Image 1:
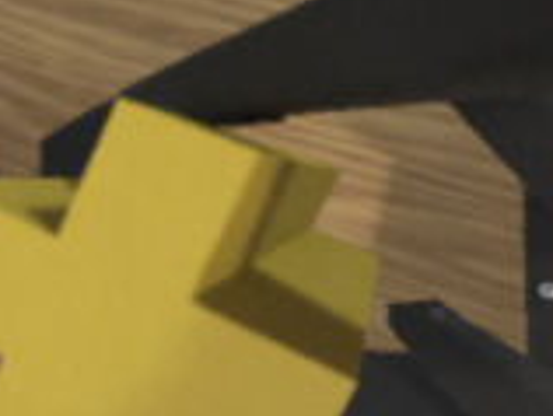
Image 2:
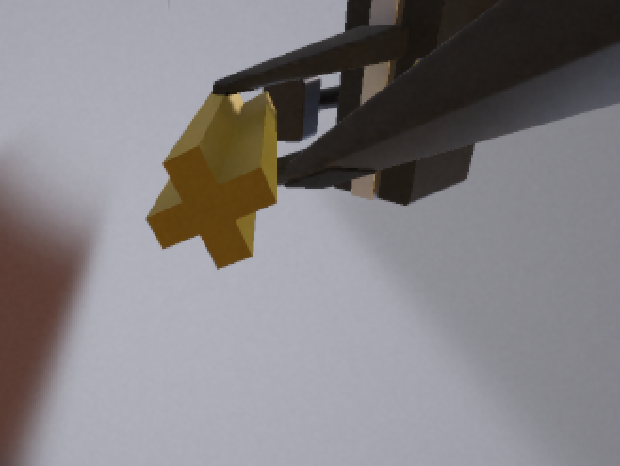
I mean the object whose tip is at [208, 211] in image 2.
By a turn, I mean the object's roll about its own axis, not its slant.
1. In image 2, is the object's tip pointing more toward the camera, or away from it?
Toward
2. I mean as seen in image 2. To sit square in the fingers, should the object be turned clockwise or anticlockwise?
Clockwise
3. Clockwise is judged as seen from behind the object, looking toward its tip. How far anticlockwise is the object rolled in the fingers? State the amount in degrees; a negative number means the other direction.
-23.8
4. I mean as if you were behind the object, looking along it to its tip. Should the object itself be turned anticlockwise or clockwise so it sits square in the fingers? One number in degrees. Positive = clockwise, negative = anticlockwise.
-23.8
